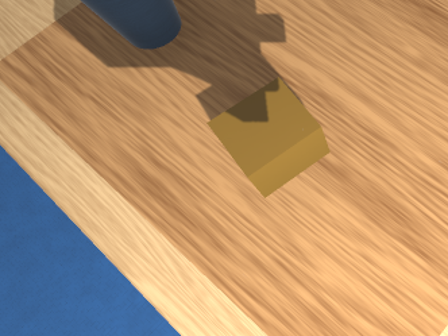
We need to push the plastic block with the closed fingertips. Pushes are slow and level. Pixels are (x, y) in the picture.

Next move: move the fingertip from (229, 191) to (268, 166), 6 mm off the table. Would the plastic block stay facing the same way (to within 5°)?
No
